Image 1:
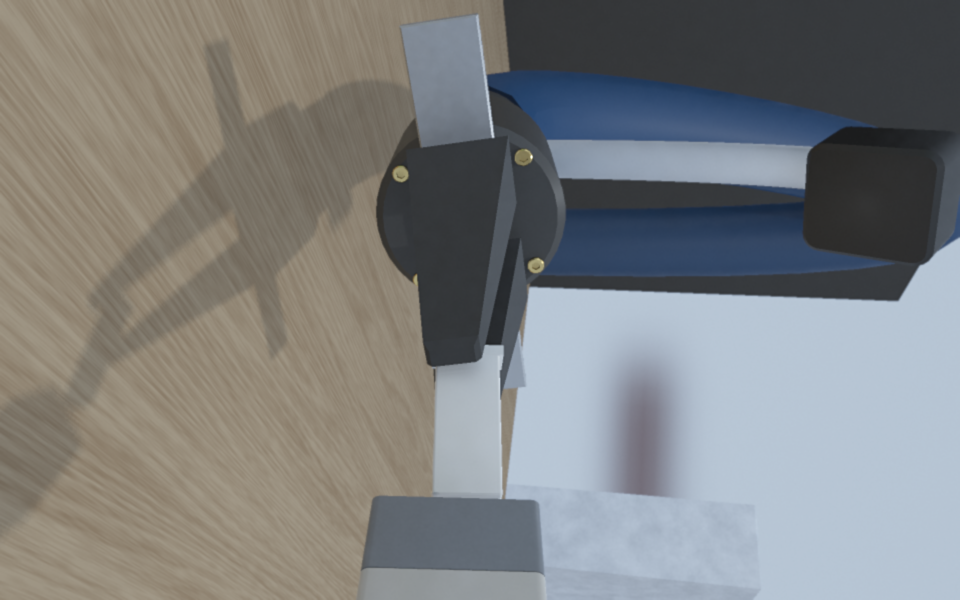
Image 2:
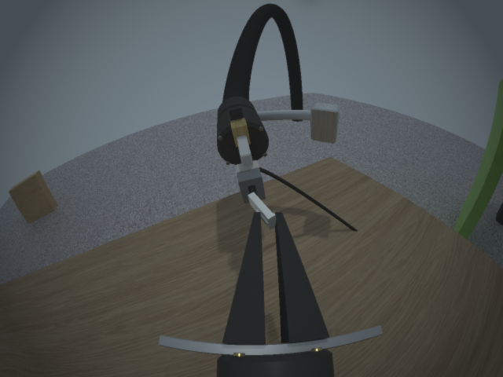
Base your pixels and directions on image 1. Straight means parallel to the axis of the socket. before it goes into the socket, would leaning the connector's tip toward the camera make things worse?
no

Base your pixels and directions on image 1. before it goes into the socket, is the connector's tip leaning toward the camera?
no

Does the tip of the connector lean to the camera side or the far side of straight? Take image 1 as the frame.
It leans to the far side, by 22°.

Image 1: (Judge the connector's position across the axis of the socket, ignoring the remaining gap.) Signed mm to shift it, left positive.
1.7 mm

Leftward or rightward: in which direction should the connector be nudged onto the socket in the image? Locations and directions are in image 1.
Leftward

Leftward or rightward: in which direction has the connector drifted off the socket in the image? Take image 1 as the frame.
Rightward

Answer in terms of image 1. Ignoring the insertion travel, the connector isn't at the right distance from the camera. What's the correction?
Bring it closer to the camera.
